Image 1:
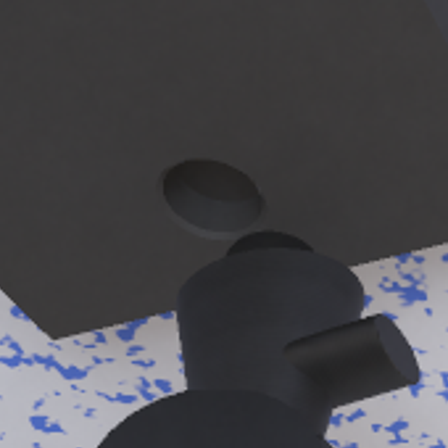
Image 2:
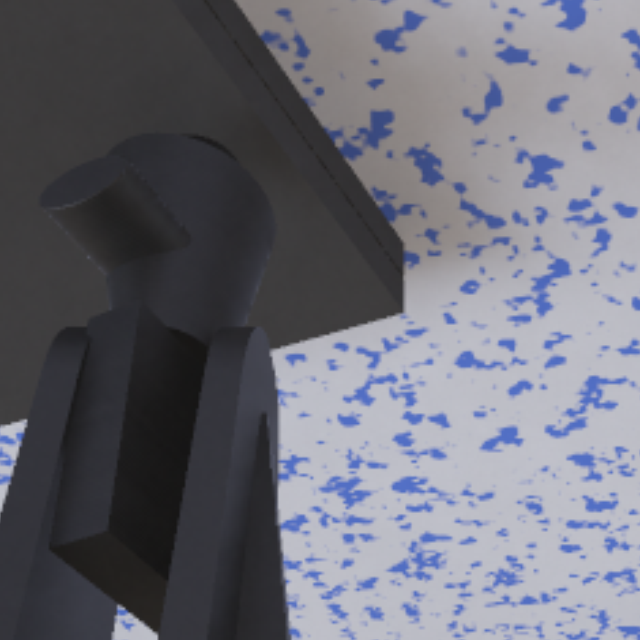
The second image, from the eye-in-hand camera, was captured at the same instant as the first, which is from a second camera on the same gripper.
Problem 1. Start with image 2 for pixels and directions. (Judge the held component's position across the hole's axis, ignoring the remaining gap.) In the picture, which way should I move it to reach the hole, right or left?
left

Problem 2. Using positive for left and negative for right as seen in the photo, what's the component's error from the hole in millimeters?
-2.2 mm

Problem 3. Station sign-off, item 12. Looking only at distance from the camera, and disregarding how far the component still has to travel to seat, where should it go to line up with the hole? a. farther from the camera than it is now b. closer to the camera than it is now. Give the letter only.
a

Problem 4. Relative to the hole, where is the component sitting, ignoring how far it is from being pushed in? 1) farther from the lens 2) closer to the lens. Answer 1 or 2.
2

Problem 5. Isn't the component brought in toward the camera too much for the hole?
Yes

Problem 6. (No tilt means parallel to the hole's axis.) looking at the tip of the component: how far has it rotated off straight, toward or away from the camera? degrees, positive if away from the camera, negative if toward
+5°

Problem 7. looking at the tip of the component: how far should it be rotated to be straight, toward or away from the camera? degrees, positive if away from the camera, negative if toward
-5°
